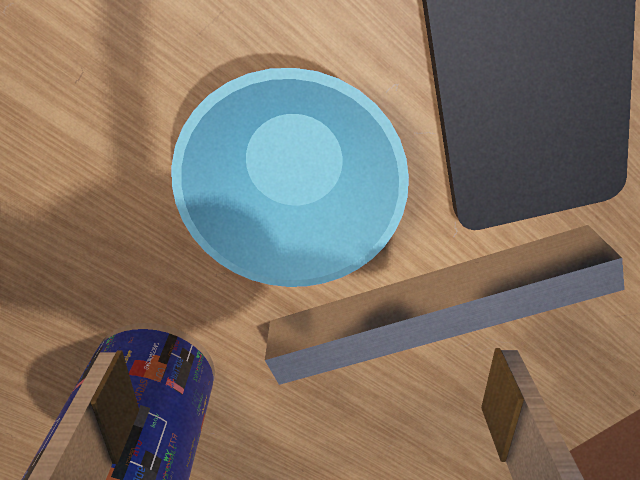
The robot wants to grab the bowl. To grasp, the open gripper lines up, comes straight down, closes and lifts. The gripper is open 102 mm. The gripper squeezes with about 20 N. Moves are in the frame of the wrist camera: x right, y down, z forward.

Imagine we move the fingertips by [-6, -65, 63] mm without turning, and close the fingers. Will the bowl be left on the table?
No.
